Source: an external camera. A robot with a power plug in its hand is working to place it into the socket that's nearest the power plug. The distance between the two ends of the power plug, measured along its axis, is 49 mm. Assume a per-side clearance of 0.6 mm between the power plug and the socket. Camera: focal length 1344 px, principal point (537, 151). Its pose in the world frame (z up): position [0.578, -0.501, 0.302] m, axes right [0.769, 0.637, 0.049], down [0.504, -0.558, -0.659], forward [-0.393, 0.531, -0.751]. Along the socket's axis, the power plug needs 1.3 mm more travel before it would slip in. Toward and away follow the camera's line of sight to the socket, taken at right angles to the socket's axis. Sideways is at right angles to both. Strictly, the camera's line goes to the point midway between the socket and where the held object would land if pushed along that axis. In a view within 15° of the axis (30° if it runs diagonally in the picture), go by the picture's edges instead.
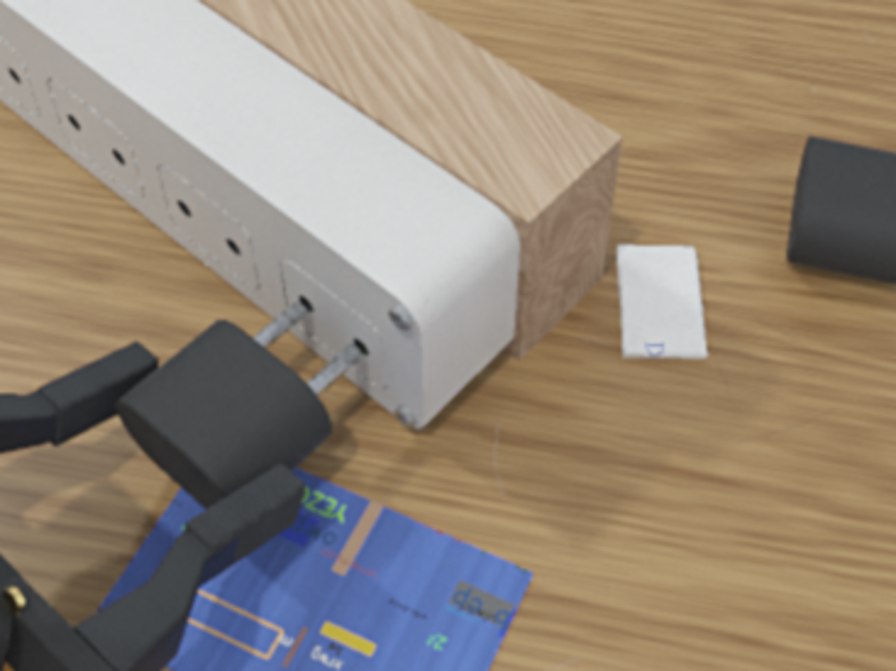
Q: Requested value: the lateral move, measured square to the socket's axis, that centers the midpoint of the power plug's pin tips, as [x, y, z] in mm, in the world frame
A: [0.0, 0.0, -0.2]
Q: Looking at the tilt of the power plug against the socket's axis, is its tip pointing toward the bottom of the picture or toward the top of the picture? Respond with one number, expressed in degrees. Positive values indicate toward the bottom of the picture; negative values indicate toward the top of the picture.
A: 0
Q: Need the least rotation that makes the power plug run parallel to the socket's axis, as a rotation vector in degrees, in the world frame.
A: [0, 0, 0]
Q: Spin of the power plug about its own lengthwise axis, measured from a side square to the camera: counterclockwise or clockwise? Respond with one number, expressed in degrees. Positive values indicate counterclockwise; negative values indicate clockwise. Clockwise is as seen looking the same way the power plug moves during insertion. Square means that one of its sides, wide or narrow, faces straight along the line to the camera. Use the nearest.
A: 28
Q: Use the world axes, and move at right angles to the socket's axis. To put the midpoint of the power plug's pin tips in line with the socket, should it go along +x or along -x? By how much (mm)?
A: 0.0 mm
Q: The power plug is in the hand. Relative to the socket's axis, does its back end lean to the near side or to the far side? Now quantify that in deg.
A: 0°
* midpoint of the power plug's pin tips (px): (329, 328)
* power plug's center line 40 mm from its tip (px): (204, 437)
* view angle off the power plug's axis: 69°
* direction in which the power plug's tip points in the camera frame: [0.64, -0.56, 0.53]
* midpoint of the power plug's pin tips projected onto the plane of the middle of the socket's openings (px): (333, 324)
